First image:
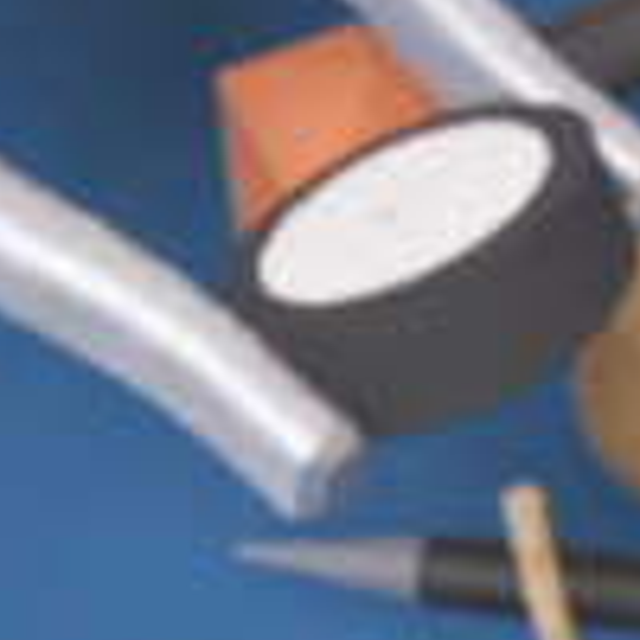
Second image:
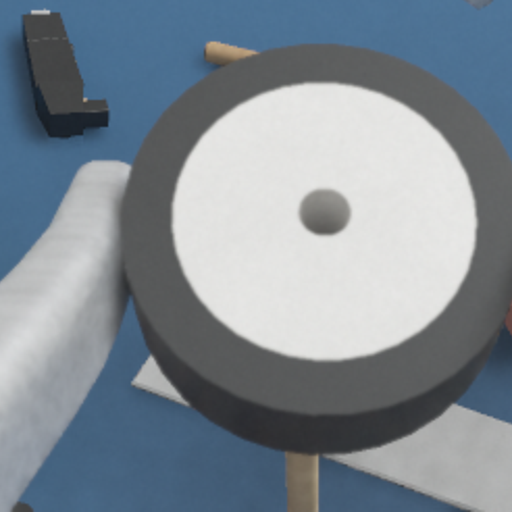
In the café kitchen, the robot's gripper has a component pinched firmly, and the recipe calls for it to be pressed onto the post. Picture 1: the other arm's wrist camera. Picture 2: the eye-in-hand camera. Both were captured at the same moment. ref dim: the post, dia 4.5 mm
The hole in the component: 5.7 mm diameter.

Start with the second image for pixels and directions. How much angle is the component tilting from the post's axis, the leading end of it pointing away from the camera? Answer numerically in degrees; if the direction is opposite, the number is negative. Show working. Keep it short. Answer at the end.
Leading end at (320, 267)
10 mm back along its center line: (323, 229)
If it were straight, that would be at (319, 210)
The difference has a component of 17.4 px nearer to the camera
At about 7.12 px/mm, that's 17.4 / 7.12 = 2.4 mm
Its rear end leans asin(2.4 / 10) = 14° that way, so its leading end points further from the camera
=> 14
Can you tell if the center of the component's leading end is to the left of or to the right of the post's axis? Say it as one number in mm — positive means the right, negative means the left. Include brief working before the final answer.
Leading end at (320, 267), post at (301, 411)
Gap along the axis ≈ 30.5 mm
Pushed straight on, it lands at (320, 413)
Its miss has a component of 19.2 px to the right
Scale that way ≈ 7.63 px/mm
Offset = 19.2 / 7.63 = 2.5 mm
=> 2.5
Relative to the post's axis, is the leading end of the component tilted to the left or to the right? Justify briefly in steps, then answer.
Leading end at (320, 267)
10 mm back along its center line: (323, 229)
If it were straight, that would be at (319, 210)
The difference has a component of 2.9 px to the right
At about 9.16 px/mm, that's 2.9 / 9.16 = 0.3 mm
Its rear end leans asin(0.3 / 10) = 2° that way, so its leading end points to the left
=> Left
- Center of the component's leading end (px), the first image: (455, 316)
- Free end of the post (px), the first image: (521, 500)
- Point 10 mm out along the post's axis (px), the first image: (506, 440)
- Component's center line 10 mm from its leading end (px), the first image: (418, 241)
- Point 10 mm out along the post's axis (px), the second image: (300, 367)
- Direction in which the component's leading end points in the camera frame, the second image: [-0.04, 0.58, 0.82]
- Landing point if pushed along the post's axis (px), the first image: (505, 512)
